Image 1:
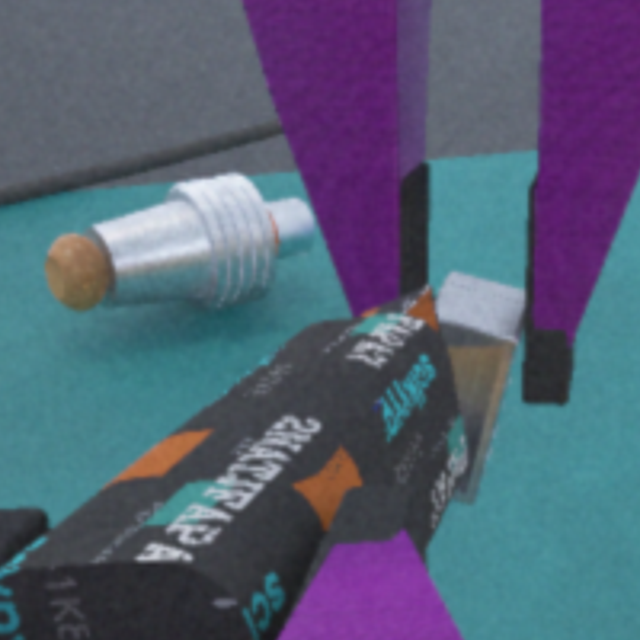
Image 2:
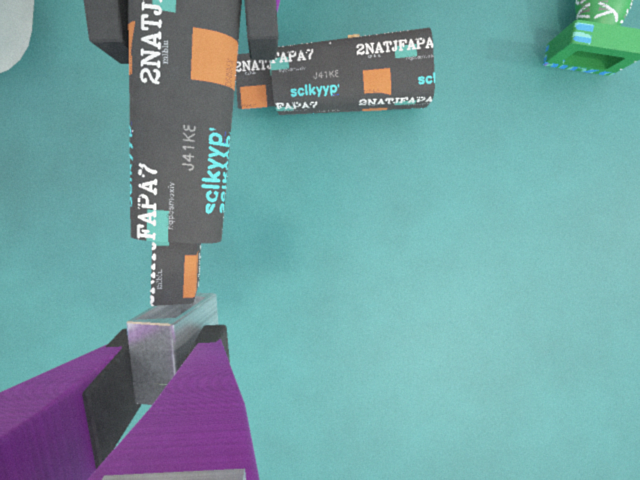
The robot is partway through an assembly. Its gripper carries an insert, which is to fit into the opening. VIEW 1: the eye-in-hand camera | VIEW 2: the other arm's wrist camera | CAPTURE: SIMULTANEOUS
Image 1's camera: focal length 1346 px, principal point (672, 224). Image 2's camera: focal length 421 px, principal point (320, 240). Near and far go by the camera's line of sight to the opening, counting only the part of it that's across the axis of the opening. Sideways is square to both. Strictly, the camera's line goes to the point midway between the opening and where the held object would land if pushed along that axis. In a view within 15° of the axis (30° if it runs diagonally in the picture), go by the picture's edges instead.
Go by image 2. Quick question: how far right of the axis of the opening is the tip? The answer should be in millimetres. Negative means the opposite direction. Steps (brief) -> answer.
Tip at (177, 294), opening at (175, 306)
Gap along the axis ≈ 6.6 mm
Pushed straight in, it lands at (179, 317)
Its miss has a component of 3.3 px right
Scale that way ≈ 3.73 px/mm
Offset = 3.3 / 3.73 = 0.9 mm
Final answer: +0.9
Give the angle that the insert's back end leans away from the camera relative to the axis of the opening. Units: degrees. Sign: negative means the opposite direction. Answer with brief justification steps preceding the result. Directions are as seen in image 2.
If it were straight, the insert would be seen about 74° from end-on
It's seen about 74° from end-on
Its back end leans 74 - 74 = 0°
Final answer: 0
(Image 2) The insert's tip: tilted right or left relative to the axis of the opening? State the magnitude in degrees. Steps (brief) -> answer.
Tip at (177, 294)
50 mm back along its center line: (185, 103)
If it were straight, that would be at (160, 101)
The difference has a component of 24.6 px right
At about 4.19 px/mm, that's 24.6 / 4.19 = 5.9 mm
Its back end leans asin(5.9 / 50) = 7° that way, so its tip points left
Final answer: 7° left
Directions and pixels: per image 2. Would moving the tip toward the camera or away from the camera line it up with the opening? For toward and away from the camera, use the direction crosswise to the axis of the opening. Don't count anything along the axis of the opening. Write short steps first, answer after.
Image 2: tip at (177, 294), opening at (175, 306)
Image 1: tip at (413, 364), opening at (449, 413)
Let g be the gap along the axis, d the offset away from image 2's camera, and s the offset to the right in image 2
s ≈ 0.9 mm
In image 2 it looks 3.1 mm out along the axis: 0.95 g + 0.3 d = 3.1
In image 1 it looks -7.2 mm across the axis (right is positive): 0.62 d - 0.79 s = -7.2
Solving: g = 6.6 mm, d = -10.5 mm
Final answer: Away
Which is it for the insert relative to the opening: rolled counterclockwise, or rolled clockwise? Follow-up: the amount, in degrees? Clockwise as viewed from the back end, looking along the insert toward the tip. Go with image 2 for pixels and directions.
23° counterclockwise
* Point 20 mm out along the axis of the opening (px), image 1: (426, 469)
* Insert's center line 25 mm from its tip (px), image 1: (354, 438)
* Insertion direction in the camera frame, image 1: [-0.01, -0.23, 0.97]
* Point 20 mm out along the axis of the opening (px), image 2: (169, 239)
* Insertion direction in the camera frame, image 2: [0.02, 0.98, 0.18]
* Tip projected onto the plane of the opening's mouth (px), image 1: (421, 348)
